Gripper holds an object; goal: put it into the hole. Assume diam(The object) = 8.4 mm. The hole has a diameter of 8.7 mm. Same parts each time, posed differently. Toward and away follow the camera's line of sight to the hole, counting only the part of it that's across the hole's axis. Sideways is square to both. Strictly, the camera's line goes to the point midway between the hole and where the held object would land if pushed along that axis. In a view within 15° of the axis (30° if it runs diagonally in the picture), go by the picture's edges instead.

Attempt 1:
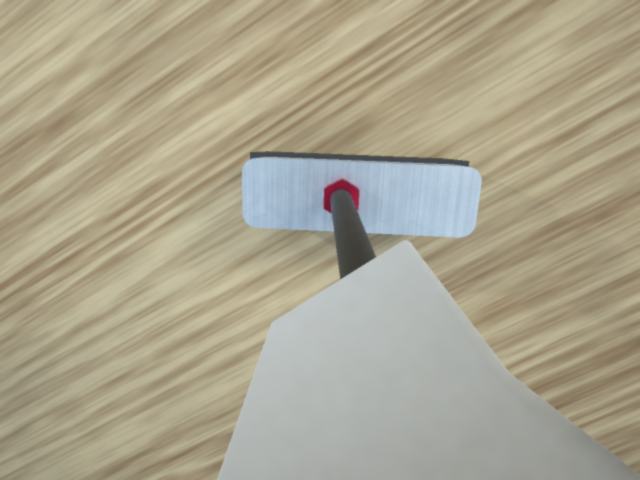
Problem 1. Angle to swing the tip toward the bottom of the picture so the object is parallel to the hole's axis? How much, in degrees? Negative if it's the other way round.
4
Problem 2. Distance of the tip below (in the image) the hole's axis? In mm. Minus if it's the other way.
-1
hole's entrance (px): [341, 199]
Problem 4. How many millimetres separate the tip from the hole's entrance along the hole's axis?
Can't tell exactly from nearly end-on: roughly 5 to 22 mm. A look from the side would settle it.

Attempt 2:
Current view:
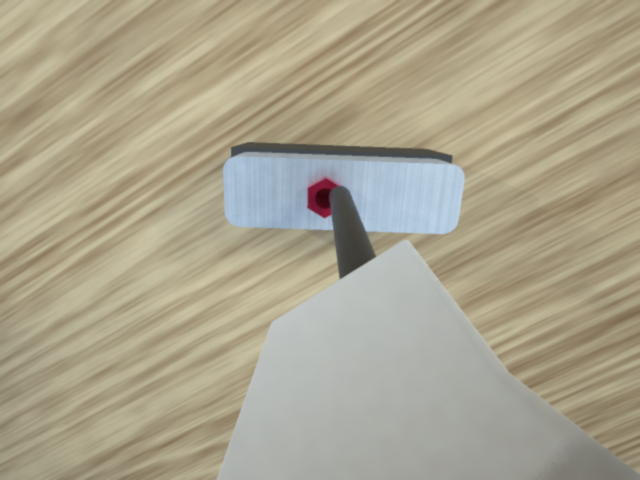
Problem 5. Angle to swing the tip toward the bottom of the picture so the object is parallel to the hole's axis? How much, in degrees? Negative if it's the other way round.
1
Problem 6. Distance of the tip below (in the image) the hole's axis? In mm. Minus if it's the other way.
-3
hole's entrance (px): [325, 198]
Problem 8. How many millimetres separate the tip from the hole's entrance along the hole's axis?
Can't tell exactly from nearly end-on: roughly 3 to 20 mm. A look from the side would settle it.

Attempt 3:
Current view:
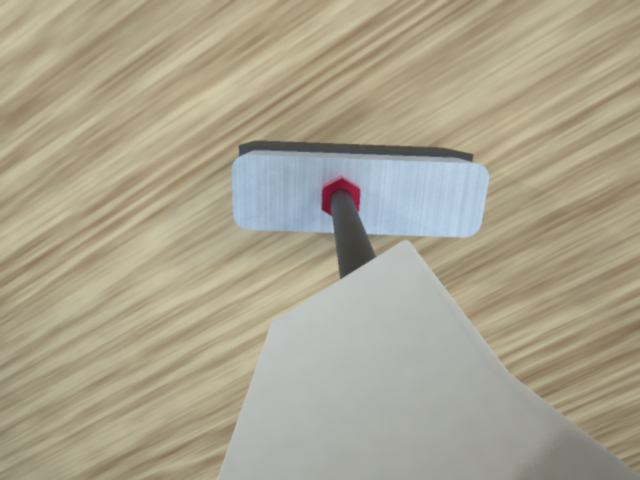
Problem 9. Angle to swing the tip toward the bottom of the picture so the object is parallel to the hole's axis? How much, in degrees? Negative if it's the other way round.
0
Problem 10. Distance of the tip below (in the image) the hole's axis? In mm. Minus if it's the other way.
0
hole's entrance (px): [340, 199]
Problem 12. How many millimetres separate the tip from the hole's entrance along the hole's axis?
Can't tell exactly from nearly end-on: roughly 0 to 9 mm. A look from the side would settle it.

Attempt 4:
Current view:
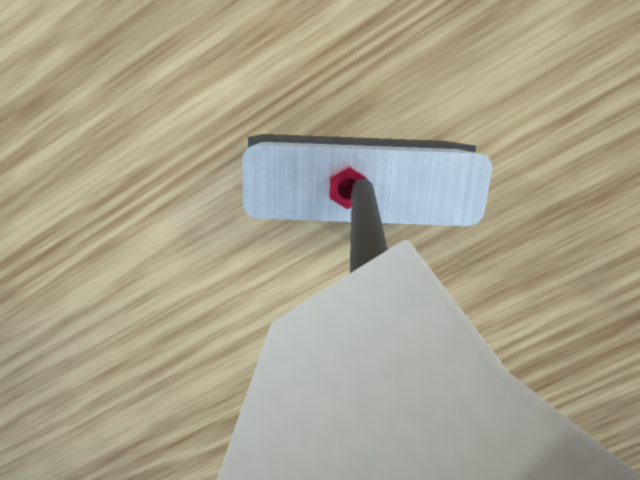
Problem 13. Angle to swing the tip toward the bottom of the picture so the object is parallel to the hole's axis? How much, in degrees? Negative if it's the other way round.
3
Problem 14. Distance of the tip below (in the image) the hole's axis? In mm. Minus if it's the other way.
-1
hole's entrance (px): [348, 188]
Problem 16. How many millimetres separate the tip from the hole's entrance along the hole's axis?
Can't tell exactly from nearly end-on: roughly 0 to 16 mm. A look from the side would settle it.

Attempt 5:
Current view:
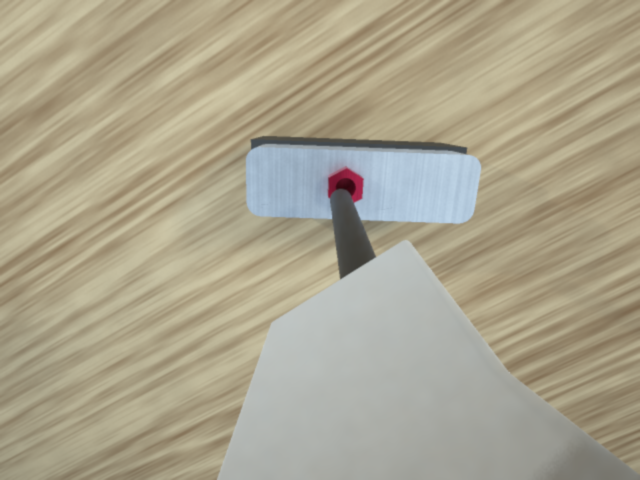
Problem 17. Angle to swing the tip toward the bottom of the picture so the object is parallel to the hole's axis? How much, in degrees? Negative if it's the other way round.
0
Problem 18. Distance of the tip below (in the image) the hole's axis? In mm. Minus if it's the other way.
2
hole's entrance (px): [345, 188]
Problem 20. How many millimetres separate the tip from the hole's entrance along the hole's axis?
Can't tell exactly from nearly end-on: roughly 9 to 26 mm. A look from the side would settle it.

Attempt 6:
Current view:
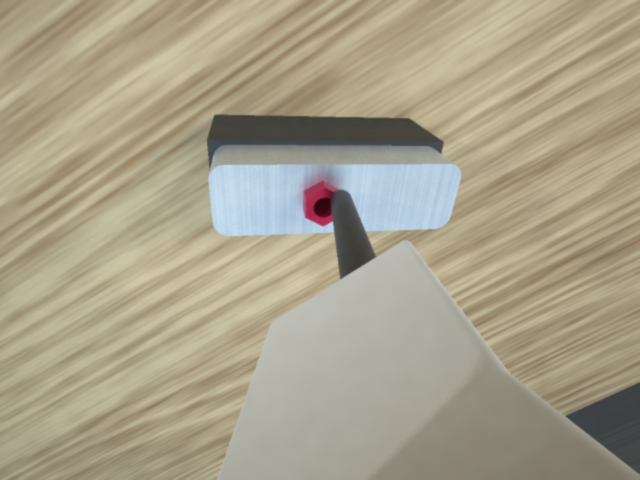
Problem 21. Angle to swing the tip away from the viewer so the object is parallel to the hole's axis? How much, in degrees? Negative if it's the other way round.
-17
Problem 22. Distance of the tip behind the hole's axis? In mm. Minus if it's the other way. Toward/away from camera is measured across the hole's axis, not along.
-1
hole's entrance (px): [324, 207]
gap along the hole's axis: 2 mm

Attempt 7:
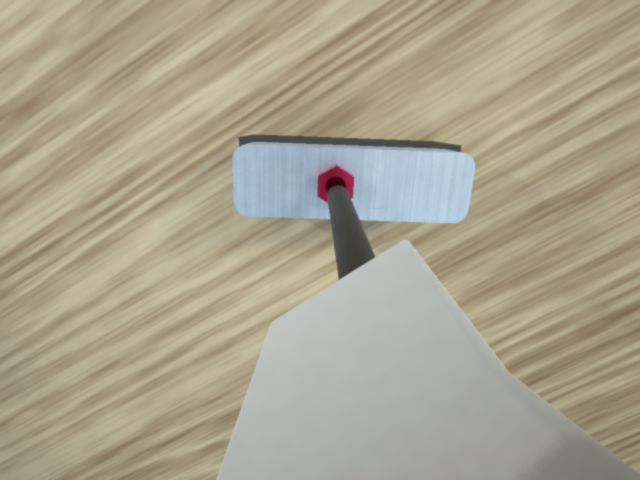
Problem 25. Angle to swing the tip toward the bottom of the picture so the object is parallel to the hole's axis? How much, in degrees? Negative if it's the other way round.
1
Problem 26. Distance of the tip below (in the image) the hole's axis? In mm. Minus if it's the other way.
2
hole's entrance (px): [335, 186]
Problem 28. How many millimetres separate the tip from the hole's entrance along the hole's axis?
Can't tell exactly from nearly end-on: roughly 4 to 20 mm. A look from the side would settle it.

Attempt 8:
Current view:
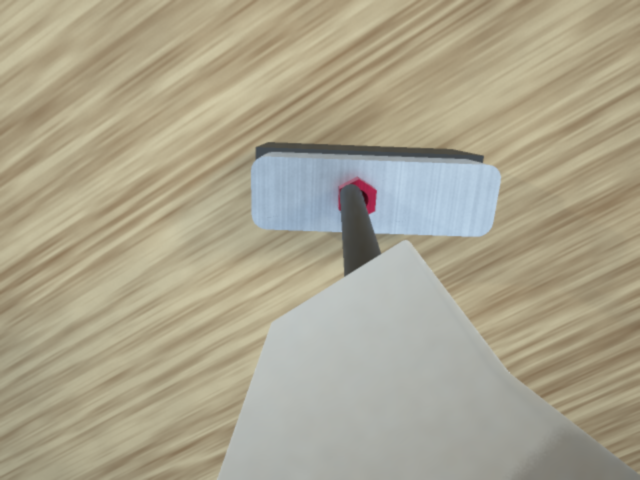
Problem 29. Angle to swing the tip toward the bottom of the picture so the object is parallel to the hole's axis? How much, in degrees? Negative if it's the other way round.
1
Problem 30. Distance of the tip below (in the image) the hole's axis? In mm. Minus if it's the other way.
-3
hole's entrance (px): [357, 200]
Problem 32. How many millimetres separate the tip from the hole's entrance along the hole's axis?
Can't tell exactly from nearly end-on: roughly 0 to 14 mm. A look from the side would settle it.
